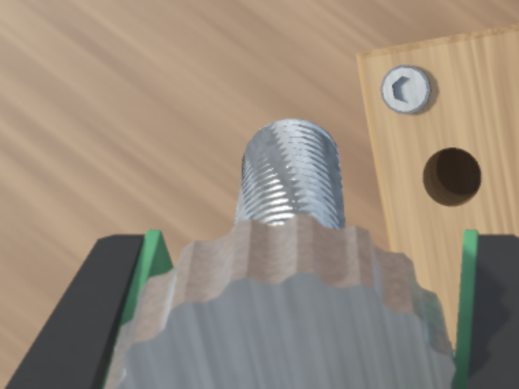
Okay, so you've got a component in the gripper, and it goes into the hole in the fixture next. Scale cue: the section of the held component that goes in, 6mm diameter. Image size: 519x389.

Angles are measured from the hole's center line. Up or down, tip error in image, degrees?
Up 18°

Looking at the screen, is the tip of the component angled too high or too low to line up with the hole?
Too high

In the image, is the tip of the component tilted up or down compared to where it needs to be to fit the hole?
up

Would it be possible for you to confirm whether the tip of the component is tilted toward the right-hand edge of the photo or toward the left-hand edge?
It is tilted toward the left-hand edge.

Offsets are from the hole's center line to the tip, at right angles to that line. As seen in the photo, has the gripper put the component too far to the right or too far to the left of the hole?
It has put it too far to the left.

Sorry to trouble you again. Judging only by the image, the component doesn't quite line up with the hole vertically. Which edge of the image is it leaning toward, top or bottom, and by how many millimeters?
Top, 6.6 mm
